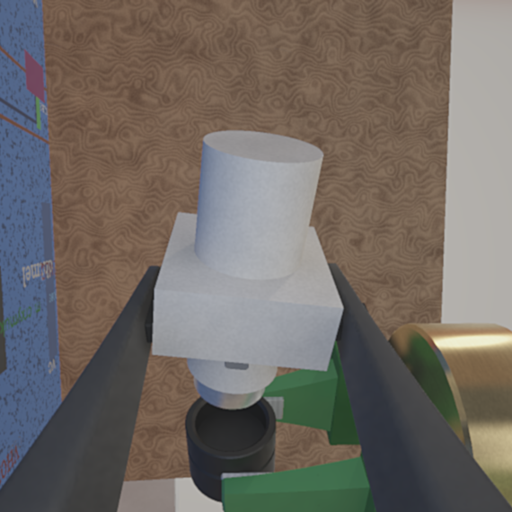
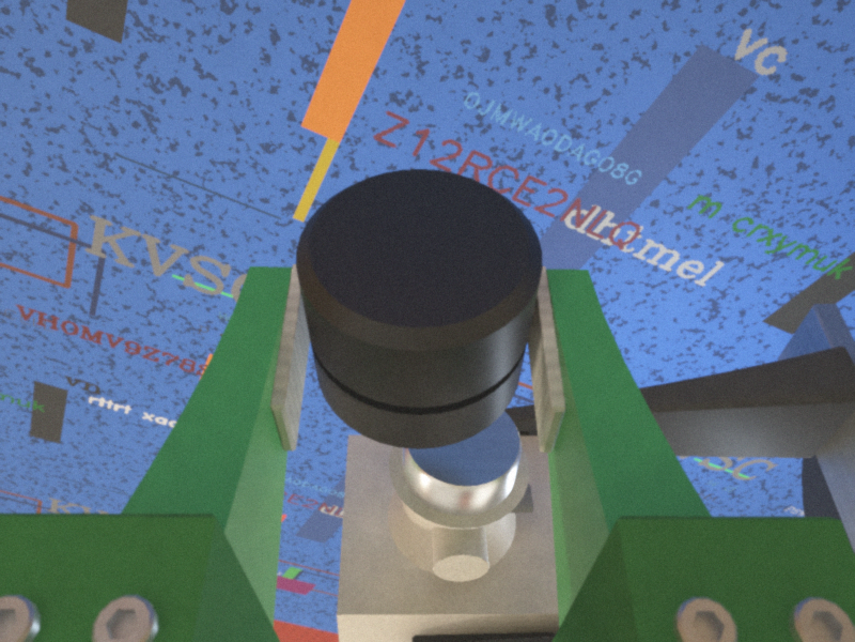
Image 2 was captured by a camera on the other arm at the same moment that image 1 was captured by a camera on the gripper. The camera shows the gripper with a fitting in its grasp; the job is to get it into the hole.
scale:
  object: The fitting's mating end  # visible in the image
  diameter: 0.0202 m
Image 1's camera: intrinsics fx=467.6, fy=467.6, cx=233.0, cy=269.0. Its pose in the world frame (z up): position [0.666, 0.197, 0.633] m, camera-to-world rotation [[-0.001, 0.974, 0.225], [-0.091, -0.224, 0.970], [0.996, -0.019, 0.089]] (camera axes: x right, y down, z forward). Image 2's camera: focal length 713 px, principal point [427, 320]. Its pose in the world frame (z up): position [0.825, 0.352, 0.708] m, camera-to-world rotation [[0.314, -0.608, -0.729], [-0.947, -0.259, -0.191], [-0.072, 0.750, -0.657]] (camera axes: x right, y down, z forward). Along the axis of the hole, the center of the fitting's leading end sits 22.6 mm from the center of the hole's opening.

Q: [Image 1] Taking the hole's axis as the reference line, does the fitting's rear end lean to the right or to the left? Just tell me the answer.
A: right
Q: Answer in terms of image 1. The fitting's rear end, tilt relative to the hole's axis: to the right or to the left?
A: right
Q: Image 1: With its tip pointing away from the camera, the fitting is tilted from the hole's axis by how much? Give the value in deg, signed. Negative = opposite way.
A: -2
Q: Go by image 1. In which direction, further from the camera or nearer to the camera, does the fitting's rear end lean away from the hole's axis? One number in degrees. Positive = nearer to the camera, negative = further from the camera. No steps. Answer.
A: -2
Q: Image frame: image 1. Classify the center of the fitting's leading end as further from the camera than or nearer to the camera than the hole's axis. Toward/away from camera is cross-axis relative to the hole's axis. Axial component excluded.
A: nearer
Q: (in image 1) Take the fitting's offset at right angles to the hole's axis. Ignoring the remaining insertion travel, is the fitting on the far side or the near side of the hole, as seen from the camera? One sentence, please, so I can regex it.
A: It is on the near side.
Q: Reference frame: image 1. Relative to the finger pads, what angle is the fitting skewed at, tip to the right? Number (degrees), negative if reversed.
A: -8
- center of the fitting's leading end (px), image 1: [229, 383]
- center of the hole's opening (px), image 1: [230, 419]
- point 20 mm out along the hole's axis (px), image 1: [228, 372]
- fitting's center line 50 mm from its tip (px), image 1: [252, 220]
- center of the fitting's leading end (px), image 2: [462, 437]
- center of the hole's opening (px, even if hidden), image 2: [418, 358]
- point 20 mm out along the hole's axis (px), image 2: [418, 428]
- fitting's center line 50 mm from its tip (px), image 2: [443, 576]
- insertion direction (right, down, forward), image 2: [0.01, -0.62, -0.79]
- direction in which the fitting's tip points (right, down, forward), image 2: [0.05, -0.72, -0.69]
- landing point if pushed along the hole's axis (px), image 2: [471, 360]
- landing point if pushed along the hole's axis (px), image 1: [231, 438]
